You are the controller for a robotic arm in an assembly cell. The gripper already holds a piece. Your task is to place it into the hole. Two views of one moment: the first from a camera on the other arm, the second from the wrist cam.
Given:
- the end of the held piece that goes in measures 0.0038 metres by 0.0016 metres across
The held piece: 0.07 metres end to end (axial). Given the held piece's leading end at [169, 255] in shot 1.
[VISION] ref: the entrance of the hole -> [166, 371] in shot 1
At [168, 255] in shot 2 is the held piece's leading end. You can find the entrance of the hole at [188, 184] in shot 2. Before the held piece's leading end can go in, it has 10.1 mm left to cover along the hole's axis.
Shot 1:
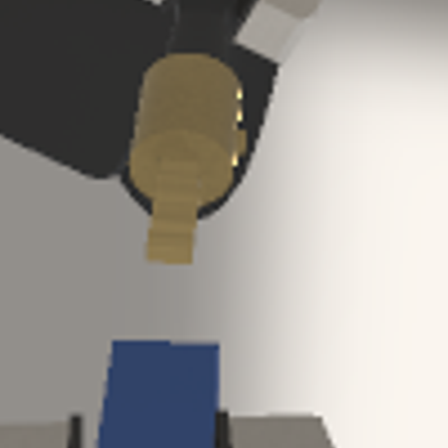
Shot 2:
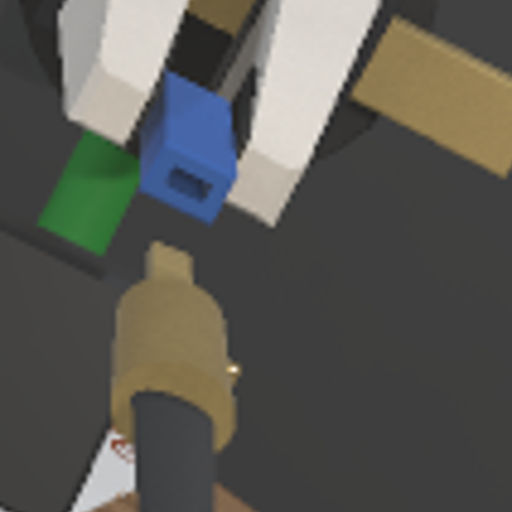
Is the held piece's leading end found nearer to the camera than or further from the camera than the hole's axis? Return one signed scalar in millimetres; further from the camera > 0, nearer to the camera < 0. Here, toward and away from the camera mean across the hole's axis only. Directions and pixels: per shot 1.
-3.5

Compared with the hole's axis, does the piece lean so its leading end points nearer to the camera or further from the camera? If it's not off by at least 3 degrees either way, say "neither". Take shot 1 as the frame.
neither

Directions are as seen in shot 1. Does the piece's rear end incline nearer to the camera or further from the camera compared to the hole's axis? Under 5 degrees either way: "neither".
neither

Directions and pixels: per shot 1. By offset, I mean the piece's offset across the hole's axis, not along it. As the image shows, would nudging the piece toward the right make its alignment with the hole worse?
No

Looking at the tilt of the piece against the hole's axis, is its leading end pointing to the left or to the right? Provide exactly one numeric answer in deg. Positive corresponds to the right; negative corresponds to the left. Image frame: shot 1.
-0.8

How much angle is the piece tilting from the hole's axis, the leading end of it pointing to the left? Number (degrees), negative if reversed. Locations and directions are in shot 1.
0.8
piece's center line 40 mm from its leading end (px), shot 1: [198, 38]
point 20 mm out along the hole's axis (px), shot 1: [181, 228]
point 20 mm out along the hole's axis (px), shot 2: [192, 268]
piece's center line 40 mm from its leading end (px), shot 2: [175, 497]
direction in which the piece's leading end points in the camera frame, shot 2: [-0.01, -0.17, 0.98]
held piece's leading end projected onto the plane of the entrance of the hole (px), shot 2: [168, 213]
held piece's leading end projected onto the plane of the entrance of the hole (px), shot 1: [160, 330]

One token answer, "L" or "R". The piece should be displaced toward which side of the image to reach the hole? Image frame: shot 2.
R

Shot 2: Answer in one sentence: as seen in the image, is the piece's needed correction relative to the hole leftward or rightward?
Its needed correction is rightward.
